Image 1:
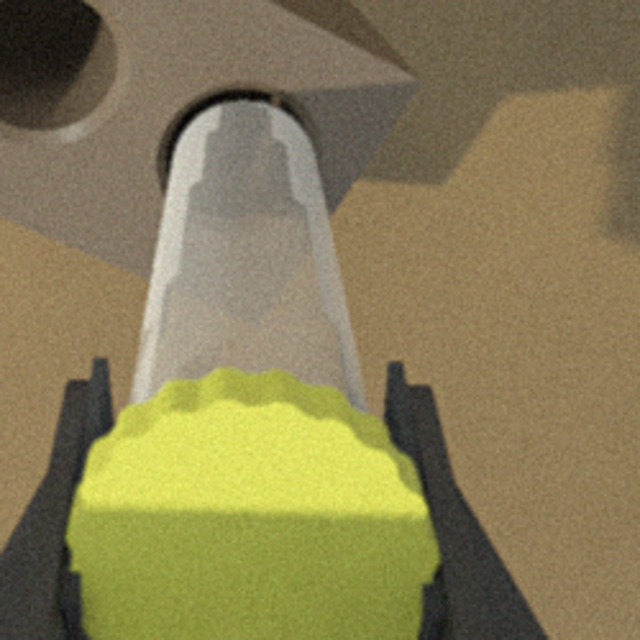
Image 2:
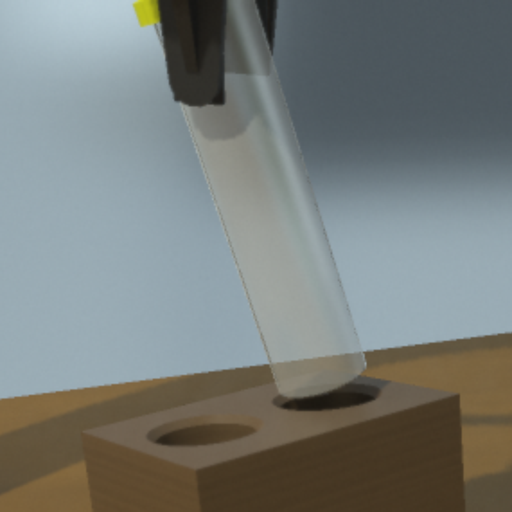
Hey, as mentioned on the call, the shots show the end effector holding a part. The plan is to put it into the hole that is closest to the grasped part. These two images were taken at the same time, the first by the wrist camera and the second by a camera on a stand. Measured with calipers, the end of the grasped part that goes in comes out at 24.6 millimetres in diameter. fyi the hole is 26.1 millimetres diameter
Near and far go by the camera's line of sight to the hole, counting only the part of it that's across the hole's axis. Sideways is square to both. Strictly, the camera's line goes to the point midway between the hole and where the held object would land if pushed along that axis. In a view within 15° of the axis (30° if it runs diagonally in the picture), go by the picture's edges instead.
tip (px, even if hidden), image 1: (244,168)
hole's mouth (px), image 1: (239,159)
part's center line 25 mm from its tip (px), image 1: (245,221)
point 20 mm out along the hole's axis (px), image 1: (263,215)
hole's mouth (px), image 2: (327,396)
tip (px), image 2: (323,380)
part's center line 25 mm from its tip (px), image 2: (295,293)
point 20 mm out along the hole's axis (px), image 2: (320,322)
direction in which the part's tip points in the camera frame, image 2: [0.31, 0.86, 0.41]
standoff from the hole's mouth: 4.6 mm
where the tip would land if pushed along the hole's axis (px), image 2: (324,396)
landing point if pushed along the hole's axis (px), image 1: (239,156)

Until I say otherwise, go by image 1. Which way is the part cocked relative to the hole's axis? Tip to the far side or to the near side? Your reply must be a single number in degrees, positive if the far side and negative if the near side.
12.5

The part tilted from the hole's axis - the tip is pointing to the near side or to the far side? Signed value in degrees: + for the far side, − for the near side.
12.5

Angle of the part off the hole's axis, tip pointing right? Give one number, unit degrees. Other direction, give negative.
7.0

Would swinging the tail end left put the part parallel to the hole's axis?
no

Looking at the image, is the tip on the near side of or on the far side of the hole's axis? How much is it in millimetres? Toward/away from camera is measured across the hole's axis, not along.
0.6 mm to the near side
